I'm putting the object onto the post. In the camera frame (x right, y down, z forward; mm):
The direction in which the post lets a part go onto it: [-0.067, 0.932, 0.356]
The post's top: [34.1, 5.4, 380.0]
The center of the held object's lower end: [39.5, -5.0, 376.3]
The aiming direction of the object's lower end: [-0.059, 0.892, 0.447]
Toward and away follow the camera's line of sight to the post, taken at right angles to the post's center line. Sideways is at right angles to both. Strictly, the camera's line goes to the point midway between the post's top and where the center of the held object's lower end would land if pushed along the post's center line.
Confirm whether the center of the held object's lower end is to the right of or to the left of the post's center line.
right
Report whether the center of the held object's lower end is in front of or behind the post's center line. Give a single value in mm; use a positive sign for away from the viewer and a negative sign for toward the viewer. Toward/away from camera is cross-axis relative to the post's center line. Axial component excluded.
1
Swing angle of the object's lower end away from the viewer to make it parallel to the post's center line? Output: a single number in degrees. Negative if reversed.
-6
